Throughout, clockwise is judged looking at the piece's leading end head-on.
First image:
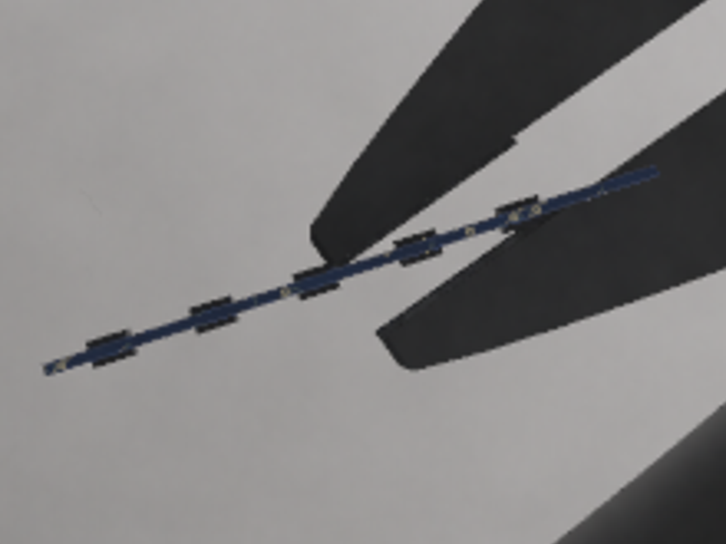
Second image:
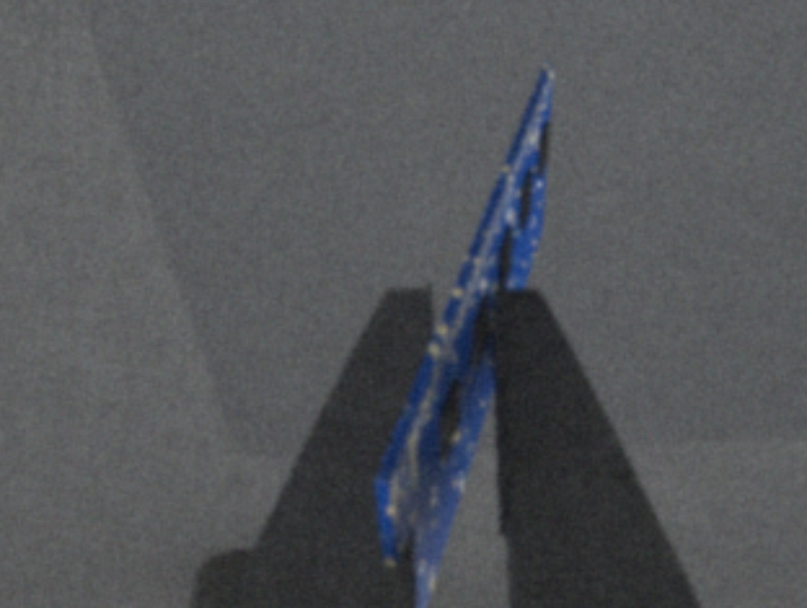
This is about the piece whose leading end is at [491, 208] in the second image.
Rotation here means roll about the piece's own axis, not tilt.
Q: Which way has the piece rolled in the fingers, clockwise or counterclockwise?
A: clockwise

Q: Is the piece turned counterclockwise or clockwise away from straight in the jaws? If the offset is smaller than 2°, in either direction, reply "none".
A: clockwise
